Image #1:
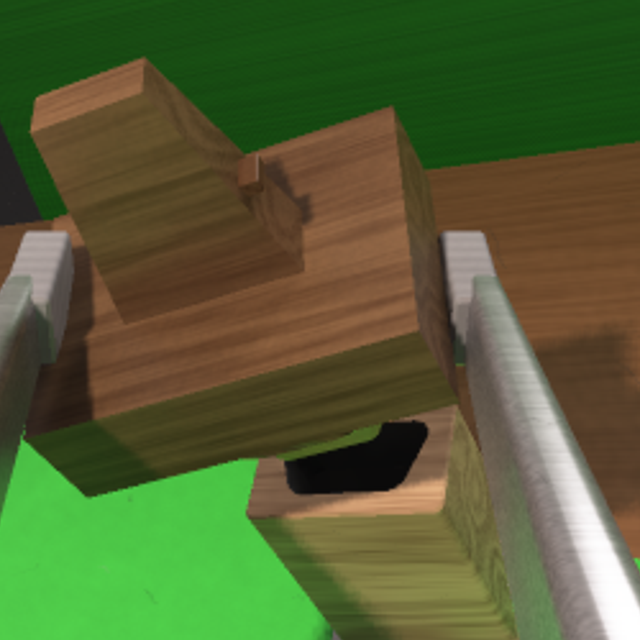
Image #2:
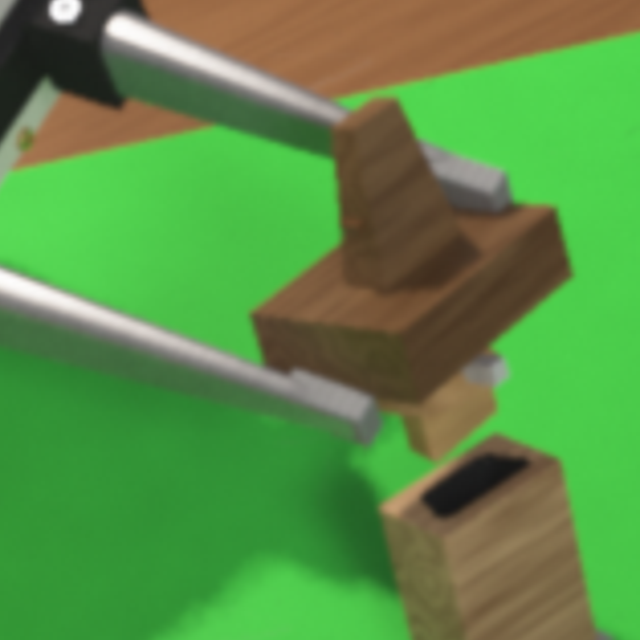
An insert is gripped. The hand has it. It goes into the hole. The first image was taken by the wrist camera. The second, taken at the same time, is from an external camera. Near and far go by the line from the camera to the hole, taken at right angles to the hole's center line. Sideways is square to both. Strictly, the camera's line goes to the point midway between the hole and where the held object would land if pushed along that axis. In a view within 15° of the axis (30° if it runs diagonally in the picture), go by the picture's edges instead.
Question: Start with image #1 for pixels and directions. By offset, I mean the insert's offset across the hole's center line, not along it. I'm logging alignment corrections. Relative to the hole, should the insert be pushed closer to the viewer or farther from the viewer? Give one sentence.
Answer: It should be pushed farther from the viewer.

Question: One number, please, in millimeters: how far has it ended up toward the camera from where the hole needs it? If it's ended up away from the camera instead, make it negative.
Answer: +1.9 mm

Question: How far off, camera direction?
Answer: 1.9 mm too close to the camera.

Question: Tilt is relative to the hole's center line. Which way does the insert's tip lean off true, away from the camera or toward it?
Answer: Away

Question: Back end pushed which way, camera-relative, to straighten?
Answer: Away from the camera.

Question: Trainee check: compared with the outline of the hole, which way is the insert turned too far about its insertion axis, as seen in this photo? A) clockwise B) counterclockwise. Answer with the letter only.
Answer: B

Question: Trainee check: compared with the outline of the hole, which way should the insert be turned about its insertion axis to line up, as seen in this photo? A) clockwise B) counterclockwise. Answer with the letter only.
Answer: A

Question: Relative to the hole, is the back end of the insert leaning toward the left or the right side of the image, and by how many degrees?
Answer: Toward the left side, 3 degrees

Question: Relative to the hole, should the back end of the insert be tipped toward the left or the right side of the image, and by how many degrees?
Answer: Toward the right side, 3 degrees
